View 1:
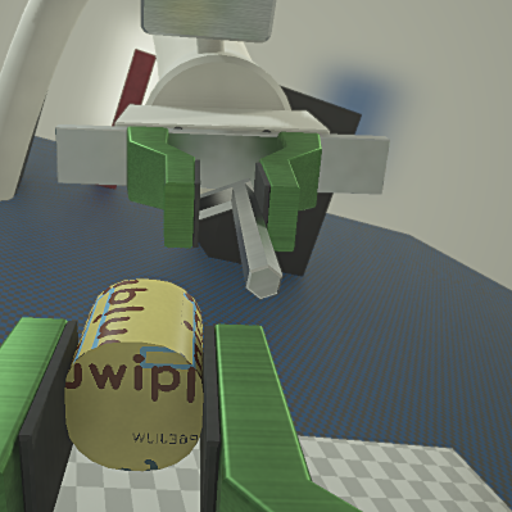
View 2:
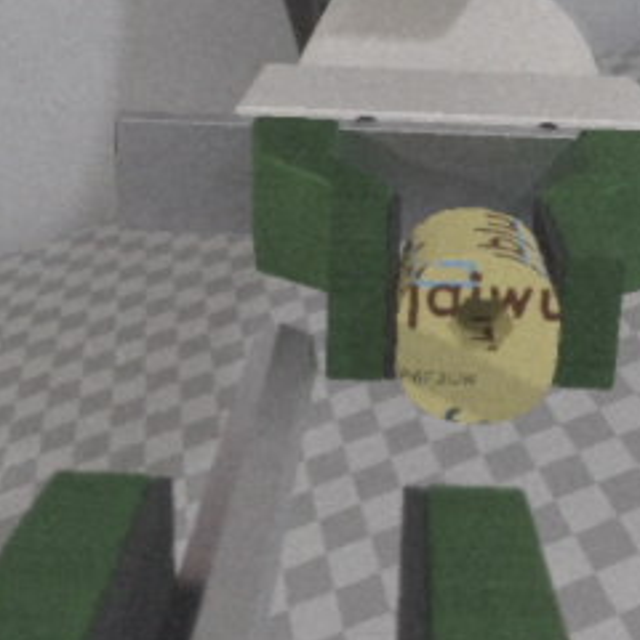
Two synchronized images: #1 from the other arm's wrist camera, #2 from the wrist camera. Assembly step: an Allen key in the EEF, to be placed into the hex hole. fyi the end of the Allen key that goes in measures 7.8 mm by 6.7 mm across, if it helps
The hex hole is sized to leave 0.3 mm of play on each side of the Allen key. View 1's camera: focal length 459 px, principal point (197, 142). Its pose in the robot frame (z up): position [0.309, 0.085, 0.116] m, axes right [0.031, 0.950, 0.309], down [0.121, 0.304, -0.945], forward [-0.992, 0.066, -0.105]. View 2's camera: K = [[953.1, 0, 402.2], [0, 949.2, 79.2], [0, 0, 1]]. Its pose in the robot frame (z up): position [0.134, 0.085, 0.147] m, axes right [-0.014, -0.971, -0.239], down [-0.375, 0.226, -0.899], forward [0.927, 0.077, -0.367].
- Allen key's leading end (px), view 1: (264, 283)
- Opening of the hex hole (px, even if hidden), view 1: (144, 324)
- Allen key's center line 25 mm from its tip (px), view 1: (251, 232)
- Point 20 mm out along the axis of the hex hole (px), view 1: (154, 265)
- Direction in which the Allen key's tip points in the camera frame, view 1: [-0.01, 0.21, -0.98]
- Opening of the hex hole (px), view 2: (481, 325)
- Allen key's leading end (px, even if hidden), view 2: (285, 350)
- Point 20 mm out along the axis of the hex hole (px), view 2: (495, 419)
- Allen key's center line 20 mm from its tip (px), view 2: (254, 471)
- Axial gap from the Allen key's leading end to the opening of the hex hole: 11.4 mm
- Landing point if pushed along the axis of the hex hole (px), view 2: (297, 303)
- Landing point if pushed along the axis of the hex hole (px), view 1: (273, 318)
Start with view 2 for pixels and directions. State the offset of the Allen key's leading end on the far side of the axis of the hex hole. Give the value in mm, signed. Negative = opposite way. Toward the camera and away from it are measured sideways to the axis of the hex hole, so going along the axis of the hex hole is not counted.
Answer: -1.9
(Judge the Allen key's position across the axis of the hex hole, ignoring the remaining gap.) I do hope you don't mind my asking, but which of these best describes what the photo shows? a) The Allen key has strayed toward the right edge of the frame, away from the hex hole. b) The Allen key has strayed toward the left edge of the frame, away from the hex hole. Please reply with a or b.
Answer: b
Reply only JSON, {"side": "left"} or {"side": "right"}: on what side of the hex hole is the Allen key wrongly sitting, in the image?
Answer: {"side": "left"}
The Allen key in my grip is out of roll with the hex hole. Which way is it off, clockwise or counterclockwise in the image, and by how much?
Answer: Clockwise, by 22°.
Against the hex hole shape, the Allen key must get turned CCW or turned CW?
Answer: CCW
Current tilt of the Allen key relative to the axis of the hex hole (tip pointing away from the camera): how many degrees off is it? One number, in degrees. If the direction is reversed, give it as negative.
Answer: -3
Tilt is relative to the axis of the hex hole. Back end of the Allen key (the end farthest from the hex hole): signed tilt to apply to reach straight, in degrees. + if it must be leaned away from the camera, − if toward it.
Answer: -3°
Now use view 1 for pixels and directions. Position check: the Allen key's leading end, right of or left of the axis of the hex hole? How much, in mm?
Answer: 22.9 mm right
